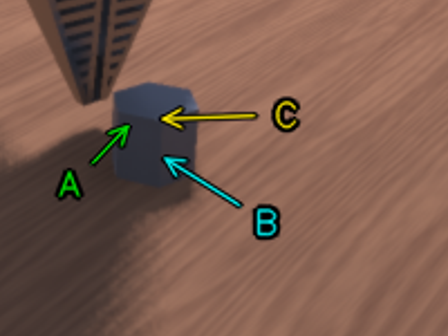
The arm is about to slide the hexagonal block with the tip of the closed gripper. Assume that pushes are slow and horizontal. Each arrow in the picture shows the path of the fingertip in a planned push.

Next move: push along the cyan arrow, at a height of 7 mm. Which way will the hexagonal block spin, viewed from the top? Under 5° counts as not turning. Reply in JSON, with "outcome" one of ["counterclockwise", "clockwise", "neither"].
{"outcome": "neither"}
